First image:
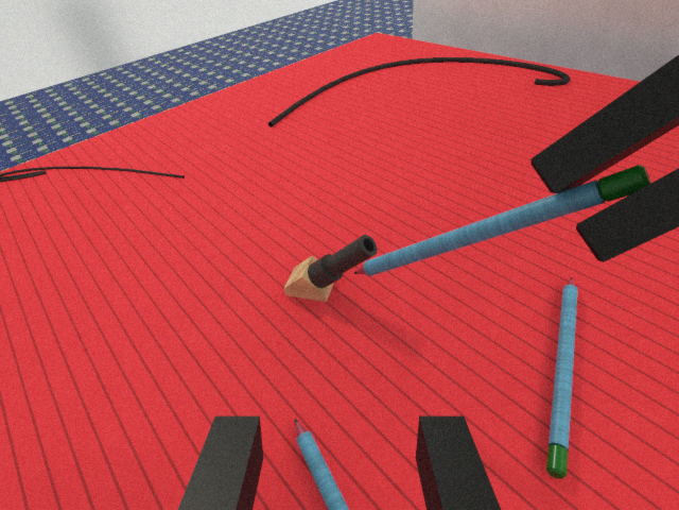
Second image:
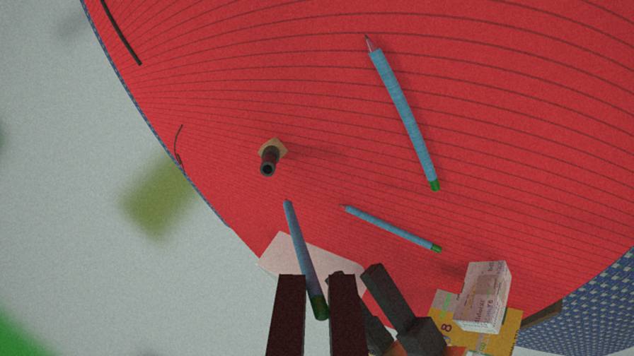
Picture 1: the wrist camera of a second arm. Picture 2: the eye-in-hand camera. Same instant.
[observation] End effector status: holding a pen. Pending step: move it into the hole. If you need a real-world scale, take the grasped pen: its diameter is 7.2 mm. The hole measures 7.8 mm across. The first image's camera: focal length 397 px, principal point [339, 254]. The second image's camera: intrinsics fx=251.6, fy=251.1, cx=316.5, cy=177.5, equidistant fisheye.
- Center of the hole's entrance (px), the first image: [368, 245]
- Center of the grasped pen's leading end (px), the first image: [354, 273]
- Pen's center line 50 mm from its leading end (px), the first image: [445, 242]
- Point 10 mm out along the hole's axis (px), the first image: [382, 236]
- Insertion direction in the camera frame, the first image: [-0.64, 0.40, 0.66]
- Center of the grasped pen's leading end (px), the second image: [286, 198]
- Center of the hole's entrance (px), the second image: [267, 169]
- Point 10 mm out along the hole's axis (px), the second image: [266, 174]
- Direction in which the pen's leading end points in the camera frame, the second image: [-0.24, -0.39, 0.89]
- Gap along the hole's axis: 4 mm
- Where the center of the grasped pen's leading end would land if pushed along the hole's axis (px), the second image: [286, 196]
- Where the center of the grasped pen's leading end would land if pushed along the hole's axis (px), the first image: [349, 276]
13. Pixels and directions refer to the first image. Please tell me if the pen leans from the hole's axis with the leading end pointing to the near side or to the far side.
Far side
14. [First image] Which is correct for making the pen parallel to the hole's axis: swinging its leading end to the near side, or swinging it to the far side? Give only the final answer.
Near side
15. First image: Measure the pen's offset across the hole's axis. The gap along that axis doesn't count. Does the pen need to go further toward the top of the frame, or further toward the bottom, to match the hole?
Further toward the top
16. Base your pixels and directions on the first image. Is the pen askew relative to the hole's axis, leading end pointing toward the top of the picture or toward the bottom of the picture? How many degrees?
Up, 8 degrees
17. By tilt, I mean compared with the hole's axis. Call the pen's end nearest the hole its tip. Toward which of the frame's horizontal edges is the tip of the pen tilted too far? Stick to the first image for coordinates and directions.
Toward the top edge
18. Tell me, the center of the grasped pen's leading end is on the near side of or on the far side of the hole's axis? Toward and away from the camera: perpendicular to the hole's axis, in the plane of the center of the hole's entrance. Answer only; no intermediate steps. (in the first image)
Near side
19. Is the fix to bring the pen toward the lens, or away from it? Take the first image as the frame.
Away from the lens, 26 mm.
